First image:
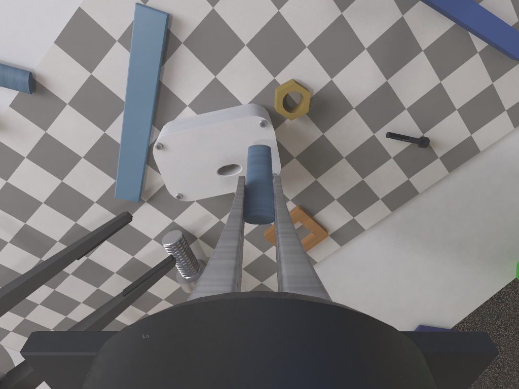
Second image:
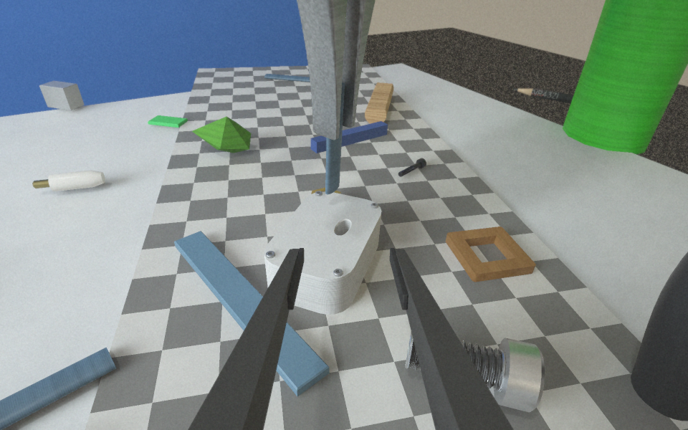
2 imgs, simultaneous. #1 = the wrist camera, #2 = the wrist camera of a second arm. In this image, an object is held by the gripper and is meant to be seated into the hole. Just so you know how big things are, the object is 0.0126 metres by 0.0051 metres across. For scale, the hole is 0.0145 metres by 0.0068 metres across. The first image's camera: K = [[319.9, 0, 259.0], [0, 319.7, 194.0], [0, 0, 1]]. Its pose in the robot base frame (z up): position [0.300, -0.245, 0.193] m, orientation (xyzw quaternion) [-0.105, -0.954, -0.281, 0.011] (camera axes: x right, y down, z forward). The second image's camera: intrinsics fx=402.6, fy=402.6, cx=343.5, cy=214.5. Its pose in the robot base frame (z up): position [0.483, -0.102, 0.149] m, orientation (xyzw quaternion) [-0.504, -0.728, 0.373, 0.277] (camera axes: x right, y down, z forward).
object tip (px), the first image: (259, 148)
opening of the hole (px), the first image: (229, 170)
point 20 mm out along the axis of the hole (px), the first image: (229, 187)
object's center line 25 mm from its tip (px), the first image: (259, 173)
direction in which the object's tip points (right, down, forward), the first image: [0.00, -0.60, 0.80]
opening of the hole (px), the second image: (342, 227)
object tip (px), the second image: (332, 188)
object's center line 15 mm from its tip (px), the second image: (333, 166)
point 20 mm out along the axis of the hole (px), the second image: (344, 194)
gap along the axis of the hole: 9.1 mm
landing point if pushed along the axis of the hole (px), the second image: (332, 202)
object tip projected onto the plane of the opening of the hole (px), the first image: (258, 142)
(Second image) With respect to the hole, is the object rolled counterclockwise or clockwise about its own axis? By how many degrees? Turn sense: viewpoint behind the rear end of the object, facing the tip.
11° clockwise
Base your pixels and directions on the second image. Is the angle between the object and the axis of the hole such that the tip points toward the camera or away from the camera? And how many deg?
6° away
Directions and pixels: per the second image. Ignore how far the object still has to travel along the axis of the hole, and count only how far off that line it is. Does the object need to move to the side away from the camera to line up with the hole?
No
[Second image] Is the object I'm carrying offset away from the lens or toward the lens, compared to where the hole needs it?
It's offset away from the lens.
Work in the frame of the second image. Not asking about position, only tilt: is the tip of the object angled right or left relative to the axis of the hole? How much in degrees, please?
1° left
